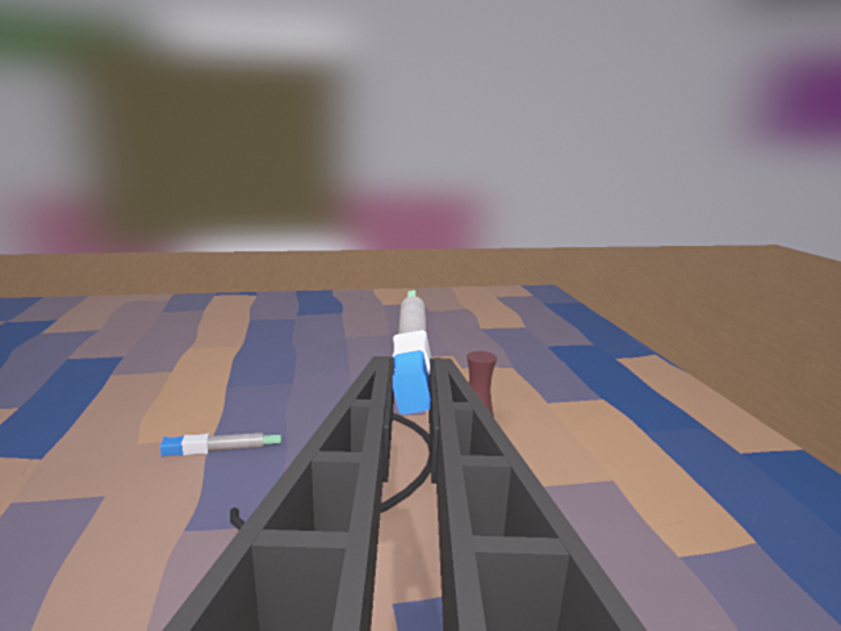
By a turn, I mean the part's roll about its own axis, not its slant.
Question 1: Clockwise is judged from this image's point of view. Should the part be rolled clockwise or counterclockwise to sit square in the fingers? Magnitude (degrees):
Clockwise, 13 deg
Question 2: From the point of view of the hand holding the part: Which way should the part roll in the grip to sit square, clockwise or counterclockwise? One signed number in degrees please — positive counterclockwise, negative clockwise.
-13
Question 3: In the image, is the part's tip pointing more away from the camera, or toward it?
Away
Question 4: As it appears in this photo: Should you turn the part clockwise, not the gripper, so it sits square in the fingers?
Yes
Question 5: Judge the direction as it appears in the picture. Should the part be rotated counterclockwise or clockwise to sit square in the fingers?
Clockwise
